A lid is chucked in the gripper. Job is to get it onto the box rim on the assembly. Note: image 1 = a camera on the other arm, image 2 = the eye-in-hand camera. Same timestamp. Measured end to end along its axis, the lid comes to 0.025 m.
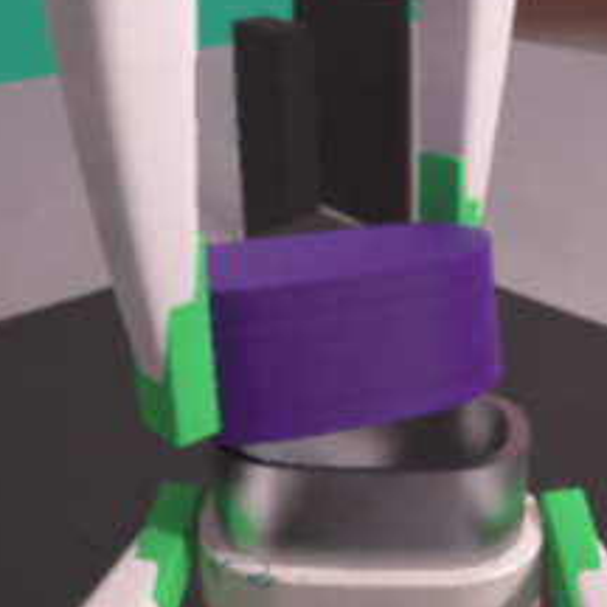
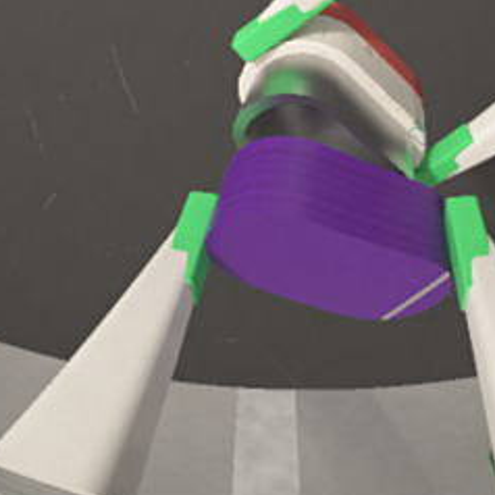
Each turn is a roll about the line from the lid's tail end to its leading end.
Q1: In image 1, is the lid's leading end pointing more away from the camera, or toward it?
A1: away

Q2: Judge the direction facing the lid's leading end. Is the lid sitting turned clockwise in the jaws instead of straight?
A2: no

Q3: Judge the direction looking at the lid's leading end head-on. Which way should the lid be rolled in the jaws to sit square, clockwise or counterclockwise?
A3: clockwise
